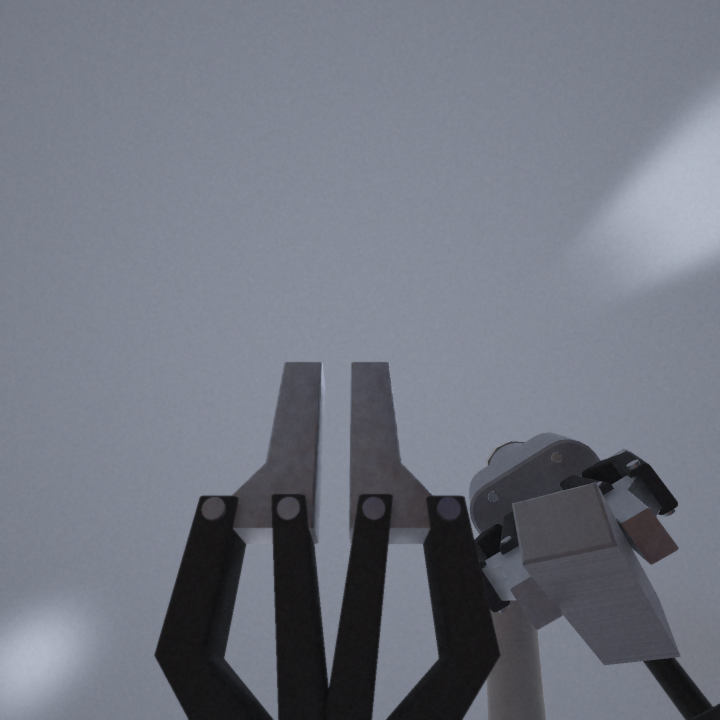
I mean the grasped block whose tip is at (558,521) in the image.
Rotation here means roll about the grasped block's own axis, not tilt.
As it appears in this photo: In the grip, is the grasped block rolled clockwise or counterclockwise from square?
Clockwise

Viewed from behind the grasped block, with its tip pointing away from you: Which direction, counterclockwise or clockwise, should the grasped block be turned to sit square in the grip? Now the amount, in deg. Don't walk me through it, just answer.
20° clockwise
